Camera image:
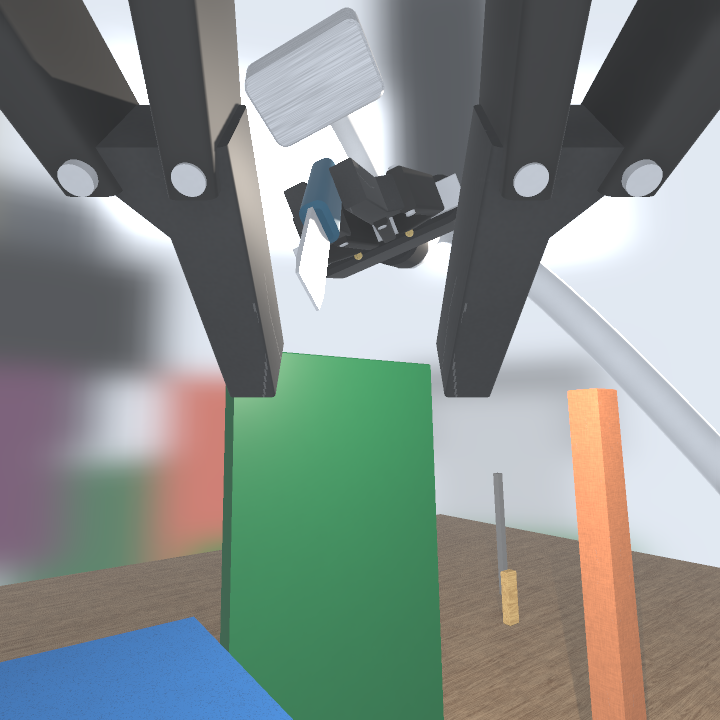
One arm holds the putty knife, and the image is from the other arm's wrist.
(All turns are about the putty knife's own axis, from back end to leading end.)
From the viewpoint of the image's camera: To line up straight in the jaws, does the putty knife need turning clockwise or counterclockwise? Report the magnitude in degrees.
3° counterclockwise
